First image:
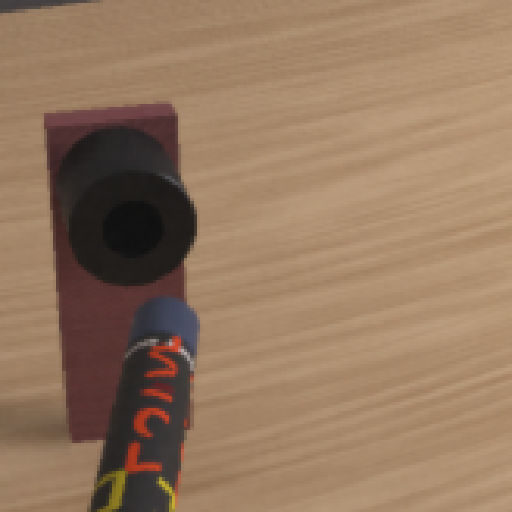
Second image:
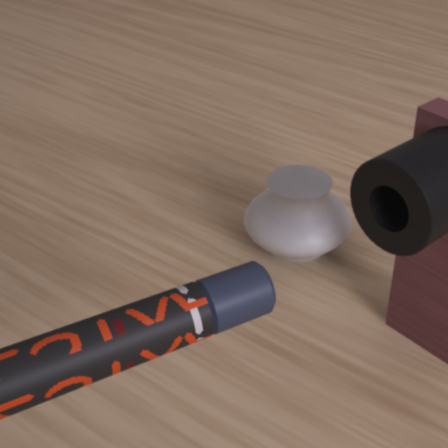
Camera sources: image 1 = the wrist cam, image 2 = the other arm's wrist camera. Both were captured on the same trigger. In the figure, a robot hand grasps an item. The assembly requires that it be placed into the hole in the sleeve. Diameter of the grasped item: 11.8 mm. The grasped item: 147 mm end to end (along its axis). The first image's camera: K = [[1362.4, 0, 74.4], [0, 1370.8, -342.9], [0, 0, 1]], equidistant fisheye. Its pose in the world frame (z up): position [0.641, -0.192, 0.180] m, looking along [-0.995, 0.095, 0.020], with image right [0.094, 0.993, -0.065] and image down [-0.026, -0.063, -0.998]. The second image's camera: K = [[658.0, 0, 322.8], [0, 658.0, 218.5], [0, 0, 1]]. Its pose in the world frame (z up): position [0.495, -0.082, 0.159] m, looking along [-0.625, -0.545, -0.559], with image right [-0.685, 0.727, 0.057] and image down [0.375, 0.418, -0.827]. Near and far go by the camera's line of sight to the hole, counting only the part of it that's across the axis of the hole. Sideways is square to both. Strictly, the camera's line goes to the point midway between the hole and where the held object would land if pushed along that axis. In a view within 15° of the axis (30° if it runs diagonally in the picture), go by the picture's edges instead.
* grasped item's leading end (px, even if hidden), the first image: [166, 323]
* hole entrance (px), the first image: [133, 229]
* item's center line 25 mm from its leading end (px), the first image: [153, 393]
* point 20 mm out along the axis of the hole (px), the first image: [147, 267]
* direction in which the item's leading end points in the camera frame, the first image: [0.14, 0.00, 0.99]
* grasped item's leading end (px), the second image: [264, 285]
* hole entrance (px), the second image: [388, 209]
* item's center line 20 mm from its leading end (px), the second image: [176, 318]
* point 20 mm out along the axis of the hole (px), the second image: [335, 240]
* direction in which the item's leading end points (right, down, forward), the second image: [0.84, -0.28, 0.47]
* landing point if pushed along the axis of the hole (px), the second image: [388, 212]
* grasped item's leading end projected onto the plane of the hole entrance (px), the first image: [133, 233]
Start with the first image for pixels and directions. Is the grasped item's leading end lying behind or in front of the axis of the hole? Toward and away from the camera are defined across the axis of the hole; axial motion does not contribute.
behind
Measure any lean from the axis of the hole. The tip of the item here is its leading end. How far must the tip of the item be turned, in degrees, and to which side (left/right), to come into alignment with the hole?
13 degrees, left
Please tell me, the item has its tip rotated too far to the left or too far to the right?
Too far to the right.
